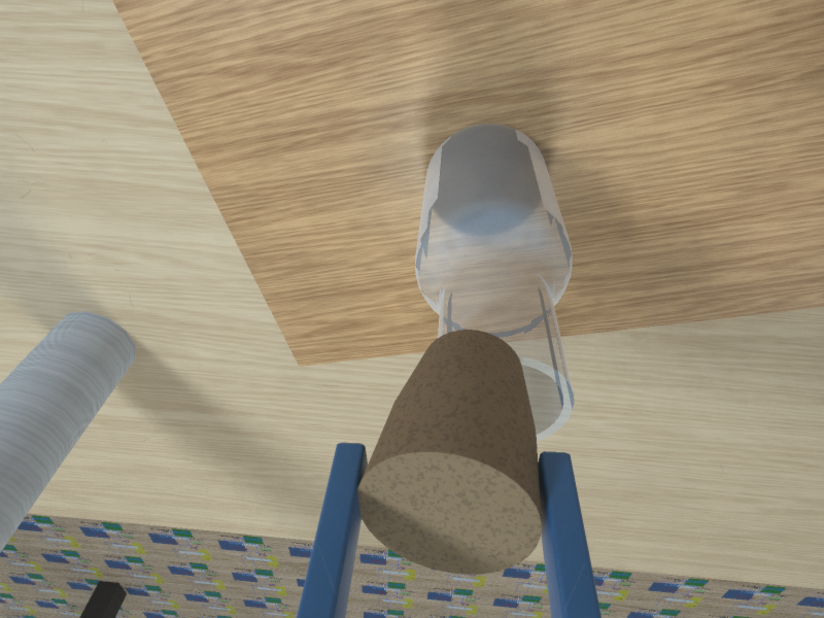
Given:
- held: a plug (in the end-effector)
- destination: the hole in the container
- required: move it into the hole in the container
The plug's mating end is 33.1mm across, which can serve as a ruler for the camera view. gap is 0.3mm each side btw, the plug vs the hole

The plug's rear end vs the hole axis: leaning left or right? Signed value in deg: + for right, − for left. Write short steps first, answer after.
Leading end at (471, 371)
30 mm back along its center line: (456, 458)
If it were straight, that would be at (473, 471)
The difference has a component of 16.0 px left
At about 4.68 px/mm, that's 16.0 / 4.68 = 3.4 mm
Its rear end leans asin(3.4 / 30) = 7° that way, so its leading end points right
So: -7

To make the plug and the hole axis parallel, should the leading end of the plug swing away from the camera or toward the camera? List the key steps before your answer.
If it were straight, the plug would be seen about 46° from end-on
It's seen about 39° from end-on
Its rear end leans 46 - 39 = 7° toward the camera, so its leading end points away from the camera
So: toward

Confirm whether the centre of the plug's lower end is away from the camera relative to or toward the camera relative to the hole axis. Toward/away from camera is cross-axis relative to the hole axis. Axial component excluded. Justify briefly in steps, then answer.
Leading end at (471, 371), hole at (502, 405)
Gap along the axis ≈ 3.3 mm
Pushed straight in, it lands at (471, 362)
Its miss has a component of 43.6 px toward the camera
Scale that way ≈ 2.49 px/mm
Offset = 43.6 / 2.49 = 17.5 mm
So: toward

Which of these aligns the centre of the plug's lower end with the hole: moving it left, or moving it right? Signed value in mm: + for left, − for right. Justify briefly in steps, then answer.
Leading end at (471, 371), hole at (502, 405)
Gap along the axis ≈ 3.3 mm
Pushed straight in, it lands at (471, 362)
Its miss has a component of 29.3 px left
Scale that way ≈ 3.65 px/mm
Offset = 29.3 / 3.65 = 8.0 mm
So: -8.0
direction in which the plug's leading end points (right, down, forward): [0.21, -0.52, 0.83]
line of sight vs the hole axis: 49°
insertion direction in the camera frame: [0.08, -0.63, 0.78]
